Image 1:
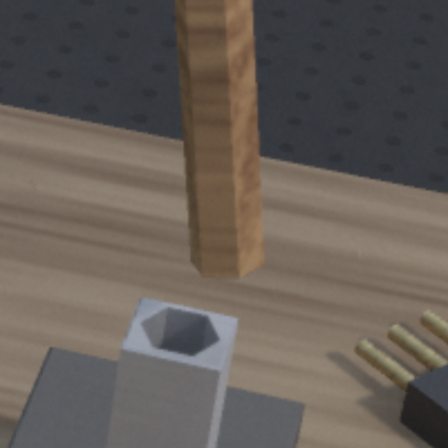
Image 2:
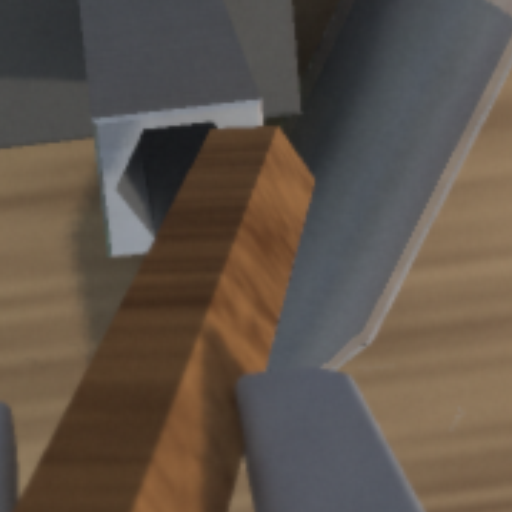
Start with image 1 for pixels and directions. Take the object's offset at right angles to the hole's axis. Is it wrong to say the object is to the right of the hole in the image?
No
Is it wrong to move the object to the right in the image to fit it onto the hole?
Yes
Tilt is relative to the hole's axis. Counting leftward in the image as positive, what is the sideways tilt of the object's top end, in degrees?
11.3°
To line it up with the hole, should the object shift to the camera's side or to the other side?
the camera's side
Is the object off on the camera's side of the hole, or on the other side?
the other side
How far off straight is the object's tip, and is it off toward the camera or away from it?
8.2°, toward the camera
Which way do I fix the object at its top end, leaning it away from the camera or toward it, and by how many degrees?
Toward the camera, 8.2°
